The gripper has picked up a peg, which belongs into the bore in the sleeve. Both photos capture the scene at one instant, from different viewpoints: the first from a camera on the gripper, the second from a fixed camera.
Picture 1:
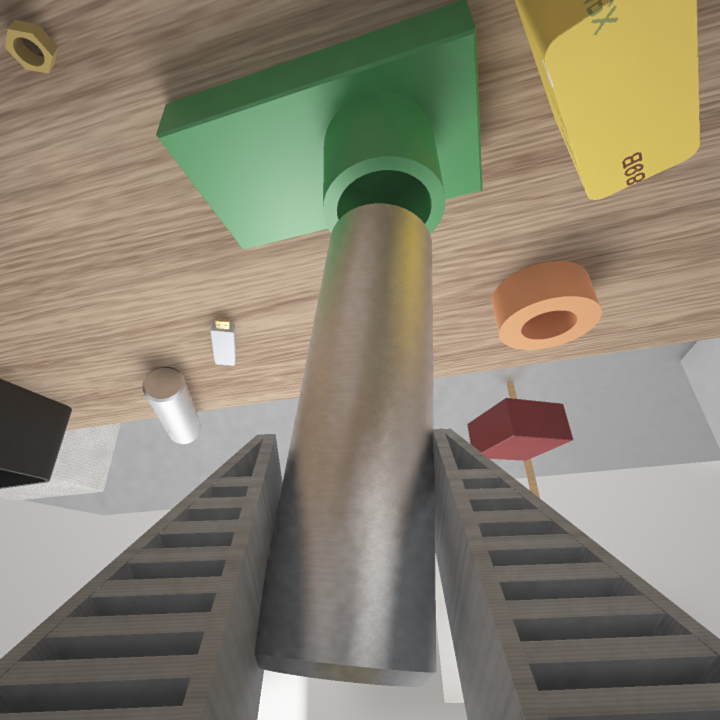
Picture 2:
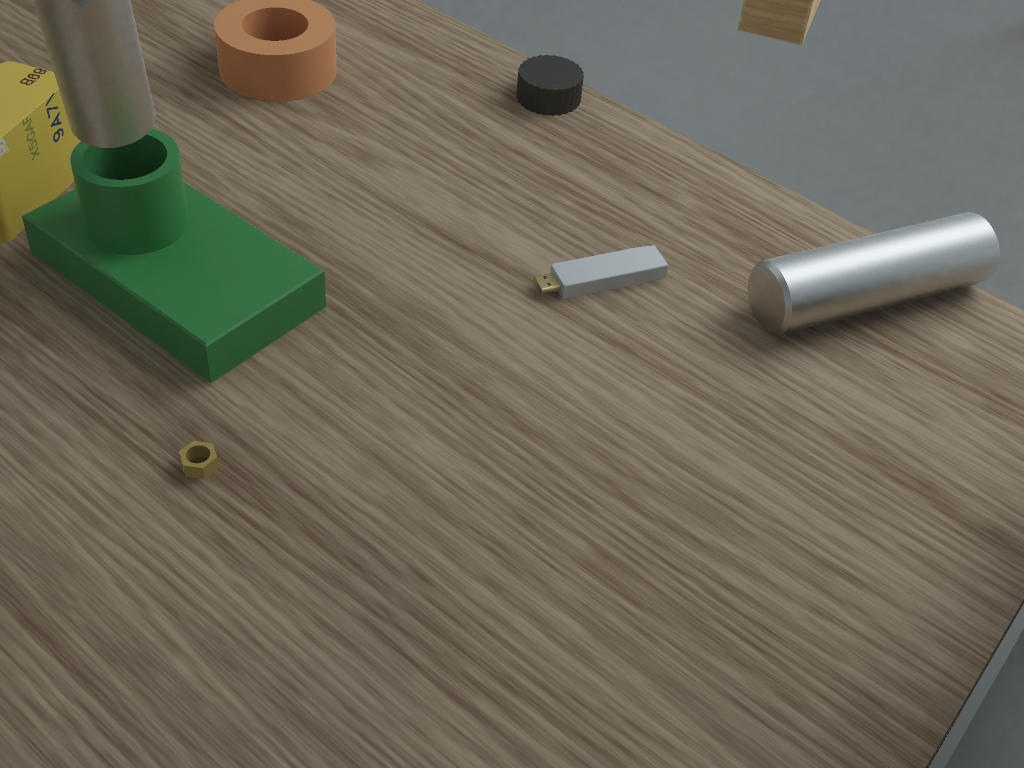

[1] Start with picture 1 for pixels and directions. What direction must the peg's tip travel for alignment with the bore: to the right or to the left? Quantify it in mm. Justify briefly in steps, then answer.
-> Tip at (380, 243), bore at (384, 211)
Gap along the axis ≈ 13.7 mm
Pushed straight in, it lands at (377, 205)
Its miss has a component of 5.6 px to the left
Scale that way ≈ 3.76 px/mm
Offset = 5.6 / 3.76 = 1.5 mm
Answer: Right, 1.5 mm
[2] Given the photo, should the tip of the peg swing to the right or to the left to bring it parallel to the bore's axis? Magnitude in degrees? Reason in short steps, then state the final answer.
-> Tip at (380, 243)
50 mm back along its center line: (364, 426)
If it were straight, that would be at (395, 436)
The difference has a component of 29.5 px to the left
At about 5.33 px/mm, that's 29.5 / 5.33 = 5.5 mm
Its tail end leans asin(5.5 / 50) = 6° that way, so its tip points to the right
Answer: Left, 6°
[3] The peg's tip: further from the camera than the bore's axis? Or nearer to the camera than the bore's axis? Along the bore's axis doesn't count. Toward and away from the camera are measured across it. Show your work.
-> Picture 1: tip at (380, 243), bore at (384, 211)
Picture 2: tip at (113, 122), bore at (125, 155)
Let g be the gap along the axis, d the offset away from picture 1's camera, and s the offset to the right in picture 1
s ≈ -1.5 mm
In picture 1 it looks 7.5 mm out along the axis: 0.67 g + 0.74 d + 0.01 s = 7.5
In picture 2 it looks -1.6 mm across the axis (right is positive): 0.92 d - 0.39 s = -1.6
Solving: g = 13.8 mm, d = -2.4 mm
Answer: Nearer
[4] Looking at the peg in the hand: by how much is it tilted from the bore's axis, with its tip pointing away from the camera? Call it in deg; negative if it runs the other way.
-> 6
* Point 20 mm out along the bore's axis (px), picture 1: (389, 268)
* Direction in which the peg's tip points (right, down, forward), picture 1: [0.09, -0.82, 0.56]
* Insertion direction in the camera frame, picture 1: [-0.03, -0.88, 0.48]
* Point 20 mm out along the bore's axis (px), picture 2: (115, 100)
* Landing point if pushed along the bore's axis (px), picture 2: (120, 160)
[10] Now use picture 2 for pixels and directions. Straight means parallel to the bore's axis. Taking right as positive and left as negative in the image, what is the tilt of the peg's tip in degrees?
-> 3°
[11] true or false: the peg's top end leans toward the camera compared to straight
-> true
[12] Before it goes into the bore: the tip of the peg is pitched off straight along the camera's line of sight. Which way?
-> Away from the lens
